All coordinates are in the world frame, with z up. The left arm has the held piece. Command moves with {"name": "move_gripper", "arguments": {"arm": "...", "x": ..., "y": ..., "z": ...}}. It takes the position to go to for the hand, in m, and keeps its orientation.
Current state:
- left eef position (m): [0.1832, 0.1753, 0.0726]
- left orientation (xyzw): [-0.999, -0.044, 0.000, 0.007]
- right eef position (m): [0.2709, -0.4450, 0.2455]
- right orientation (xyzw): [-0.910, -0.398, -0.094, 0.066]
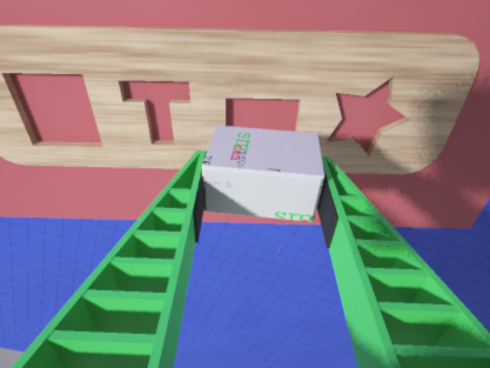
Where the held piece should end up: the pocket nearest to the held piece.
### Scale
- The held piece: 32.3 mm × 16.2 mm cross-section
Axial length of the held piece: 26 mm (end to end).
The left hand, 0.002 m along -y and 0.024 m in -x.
{"name": "move_gripper", "arguments": {"arm": "left", "x": 0.1592, "y": 0.1733, "z": 0.0726}}
